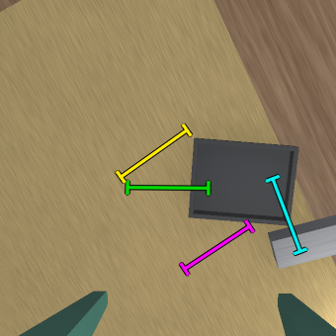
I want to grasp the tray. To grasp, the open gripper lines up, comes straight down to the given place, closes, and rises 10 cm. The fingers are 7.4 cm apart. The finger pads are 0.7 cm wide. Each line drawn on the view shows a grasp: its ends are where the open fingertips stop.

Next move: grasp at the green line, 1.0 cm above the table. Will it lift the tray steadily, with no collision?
Yes
